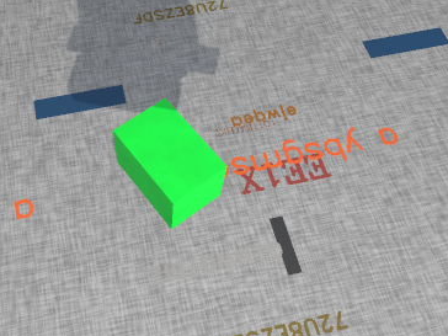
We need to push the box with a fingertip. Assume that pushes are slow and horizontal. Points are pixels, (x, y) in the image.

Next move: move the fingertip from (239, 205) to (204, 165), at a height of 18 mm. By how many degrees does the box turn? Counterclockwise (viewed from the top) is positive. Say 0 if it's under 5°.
24
